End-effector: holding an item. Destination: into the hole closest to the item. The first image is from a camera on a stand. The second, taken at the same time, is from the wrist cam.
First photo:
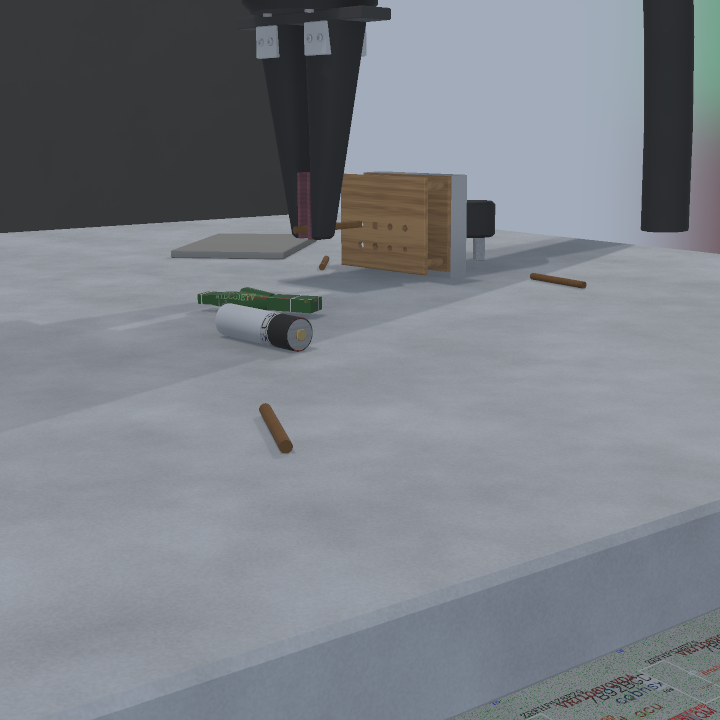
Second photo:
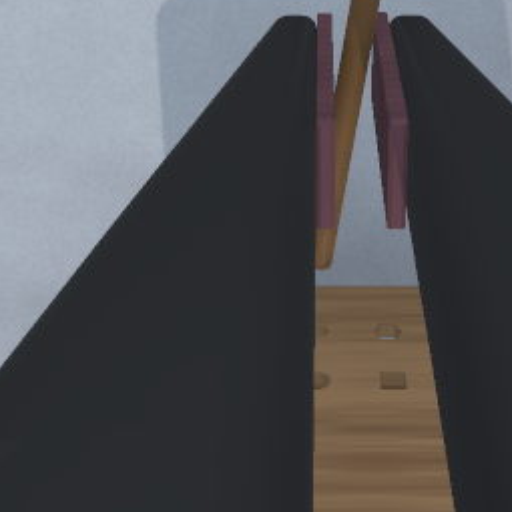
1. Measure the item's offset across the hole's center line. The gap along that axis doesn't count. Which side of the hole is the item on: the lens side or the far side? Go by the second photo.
the lens side
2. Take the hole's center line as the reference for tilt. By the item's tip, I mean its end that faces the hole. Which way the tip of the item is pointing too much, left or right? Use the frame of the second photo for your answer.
It points too much to the left.
